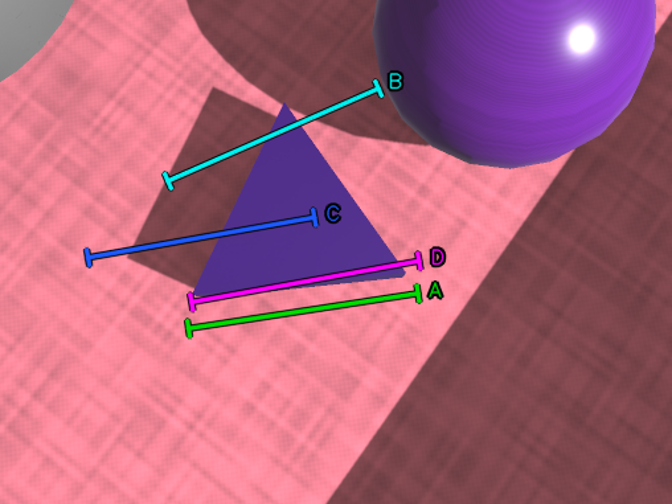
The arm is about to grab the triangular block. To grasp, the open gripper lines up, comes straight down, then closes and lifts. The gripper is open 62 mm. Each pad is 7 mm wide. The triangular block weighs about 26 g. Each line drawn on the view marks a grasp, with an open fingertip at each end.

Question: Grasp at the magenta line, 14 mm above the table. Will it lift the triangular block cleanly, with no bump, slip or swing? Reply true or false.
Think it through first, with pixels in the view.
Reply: Open fingertips: (191, 302) and (419, 260)
Way in: clear.
The fingers overlap it by 7 mm from their tips.
Width at the pads: 54 mm
Once gripped, the pads press on it head-on.
Weight: about 26 g
Center of mass: (299, 226), 16 mm horizontally from the middle of where it's gripped
The pads can hold that.
Answer: true
